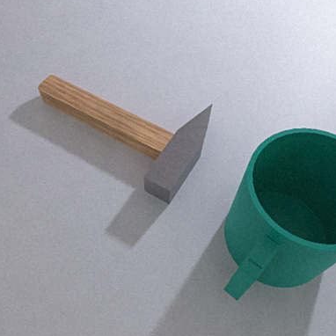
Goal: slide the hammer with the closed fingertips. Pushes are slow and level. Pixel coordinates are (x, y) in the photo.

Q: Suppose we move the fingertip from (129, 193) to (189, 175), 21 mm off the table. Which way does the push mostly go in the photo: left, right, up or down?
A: right

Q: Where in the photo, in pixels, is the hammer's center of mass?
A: (172, 153)

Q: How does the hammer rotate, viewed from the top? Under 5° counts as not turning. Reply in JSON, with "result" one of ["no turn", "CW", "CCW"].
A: {"result": "CCW"}
